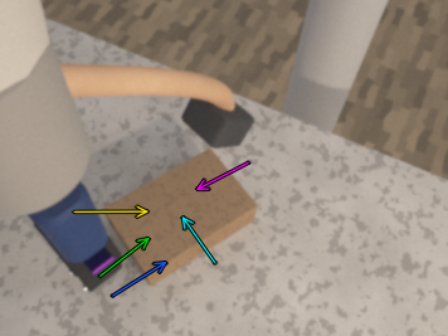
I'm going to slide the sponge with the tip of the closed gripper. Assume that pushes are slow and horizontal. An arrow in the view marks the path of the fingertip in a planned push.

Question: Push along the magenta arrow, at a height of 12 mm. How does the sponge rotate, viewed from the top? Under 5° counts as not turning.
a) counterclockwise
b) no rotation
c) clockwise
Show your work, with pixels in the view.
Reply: The push goes from [248, 162] to [197, 189].
In the view, it goes mostly left.
The center of mass is at [181, 214].
The push's line passes above the center of mass.
Pushing left, above the center of mass, turns it counterclockwise.
Answer: a
